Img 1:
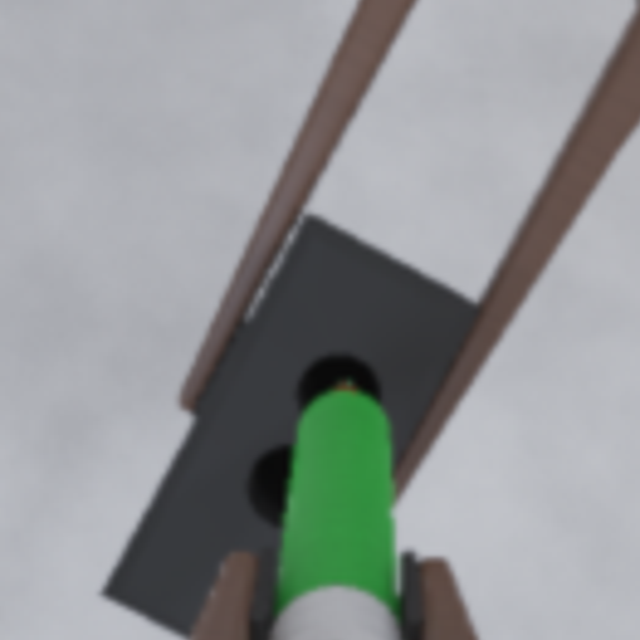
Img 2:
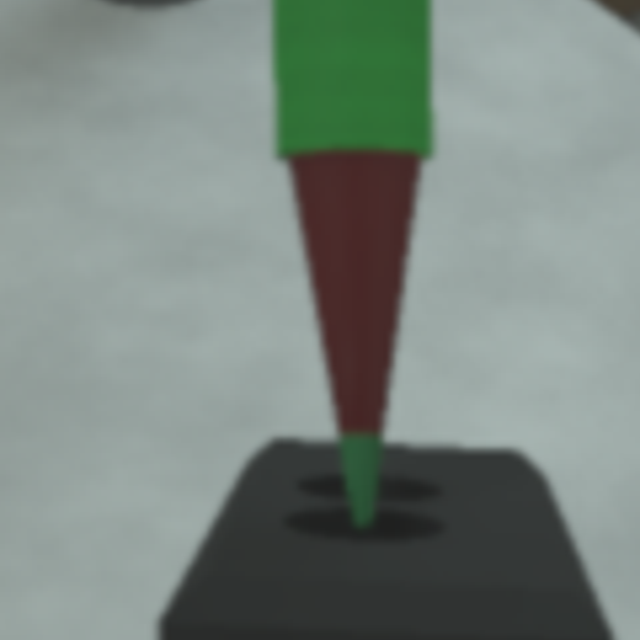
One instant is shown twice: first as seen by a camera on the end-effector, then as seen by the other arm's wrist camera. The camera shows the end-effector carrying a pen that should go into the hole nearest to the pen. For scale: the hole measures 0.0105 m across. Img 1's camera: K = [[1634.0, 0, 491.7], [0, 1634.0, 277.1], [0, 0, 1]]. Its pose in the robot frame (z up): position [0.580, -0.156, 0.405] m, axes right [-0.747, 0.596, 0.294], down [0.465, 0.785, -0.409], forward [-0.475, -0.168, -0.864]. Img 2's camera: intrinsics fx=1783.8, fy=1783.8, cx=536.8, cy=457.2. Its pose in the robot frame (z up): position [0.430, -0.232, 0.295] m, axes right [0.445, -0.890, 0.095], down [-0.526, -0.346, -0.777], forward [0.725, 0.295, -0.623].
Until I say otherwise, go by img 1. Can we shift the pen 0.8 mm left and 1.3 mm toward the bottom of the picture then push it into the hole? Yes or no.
No. Tilt the pen's back end 8° toward the top of the picture, pivoting on its leading end. Then make that move, and guide it straight in.
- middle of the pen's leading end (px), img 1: (345, 385)
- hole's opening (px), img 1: (338, 395)
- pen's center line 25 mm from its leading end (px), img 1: (343, 439)
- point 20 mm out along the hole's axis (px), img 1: (335, 414)
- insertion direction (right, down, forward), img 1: [-0.08, -0.03, 1.00]
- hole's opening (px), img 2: (364, 523)
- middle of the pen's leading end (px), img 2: (362, 525)
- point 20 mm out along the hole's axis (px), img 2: (379, 208)
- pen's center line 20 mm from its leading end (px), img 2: (356, 206)
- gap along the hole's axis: 0.2 mm
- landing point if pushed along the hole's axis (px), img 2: (362, 528)
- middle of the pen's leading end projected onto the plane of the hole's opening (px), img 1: (345, 384)

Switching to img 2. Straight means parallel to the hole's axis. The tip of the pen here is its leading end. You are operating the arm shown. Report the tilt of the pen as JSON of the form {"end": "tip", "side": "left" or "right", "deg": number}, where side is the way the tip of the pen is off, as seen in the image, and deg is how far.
{"end": "tip", "side": "right", "deg": 4}
